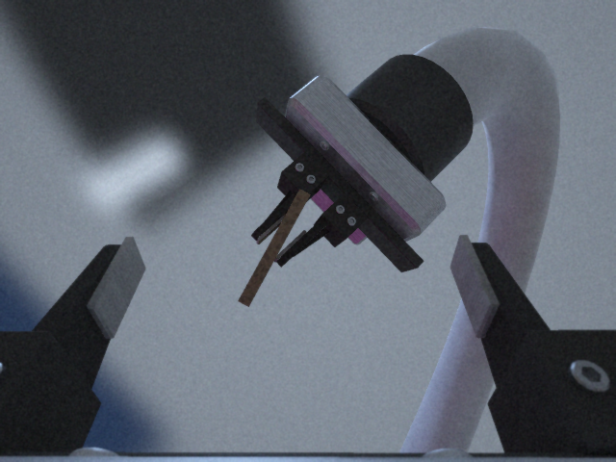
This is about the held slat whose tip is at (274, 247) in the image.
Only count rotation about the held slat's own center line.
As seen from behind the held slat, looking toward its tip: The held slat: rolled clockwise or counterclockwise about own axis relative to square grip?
clockwise
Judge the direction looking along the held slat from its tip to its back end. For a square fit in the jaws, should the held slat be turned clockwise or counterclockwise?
clockwise
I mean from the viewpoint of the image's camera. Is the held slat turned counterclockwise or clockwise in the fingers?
counterclockwise
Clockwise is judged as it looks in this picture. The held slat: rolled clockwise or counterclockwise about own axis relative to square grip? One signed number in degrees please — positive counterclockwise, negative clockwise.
18
